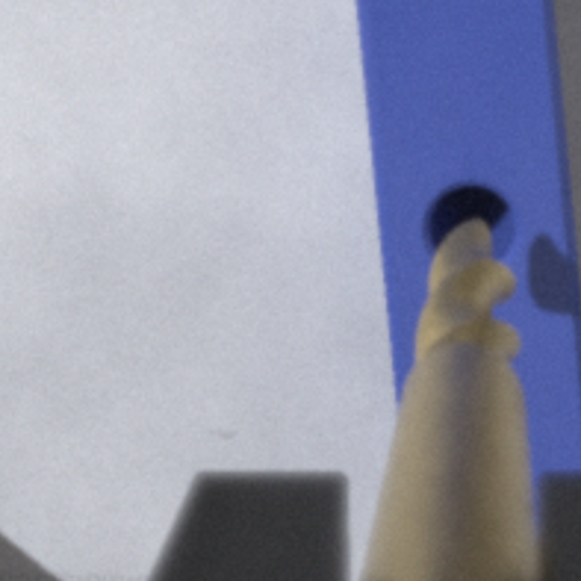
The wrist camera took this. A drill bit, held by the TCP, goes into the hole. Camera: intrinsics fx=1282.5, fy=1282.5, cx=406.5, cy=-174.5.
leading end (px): (474, 259)
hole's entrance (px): (472, 230)
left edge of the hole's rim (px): (429, 232)
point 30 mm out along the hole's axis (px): (477, 335)
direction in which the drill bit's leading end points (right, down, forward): [0.07, 0.13, 0.99]
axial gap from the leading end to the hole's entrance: 12.8 mm
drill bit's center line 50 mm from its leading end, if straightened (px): (487, 509)
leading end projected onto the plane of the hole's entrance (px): (472, 220)
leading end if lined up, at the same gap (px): (474, 270)
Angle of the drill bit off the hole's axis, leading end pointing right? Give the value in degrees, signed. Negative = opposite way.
+2
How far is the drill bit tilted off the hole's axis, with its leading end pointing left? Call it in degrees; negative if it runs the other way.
-2
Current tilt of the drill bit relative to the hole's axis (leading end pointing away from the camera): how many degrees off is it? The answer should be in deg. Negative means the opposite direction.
+10
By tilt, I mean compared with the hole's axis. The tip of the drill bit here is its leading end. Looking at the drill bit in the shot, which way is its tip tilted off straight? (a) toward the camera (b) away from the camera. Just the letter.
b
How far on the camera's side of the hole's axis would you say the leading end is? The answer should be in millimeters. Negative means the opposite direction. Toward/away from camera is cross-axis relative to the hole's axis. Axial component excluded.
+1.2
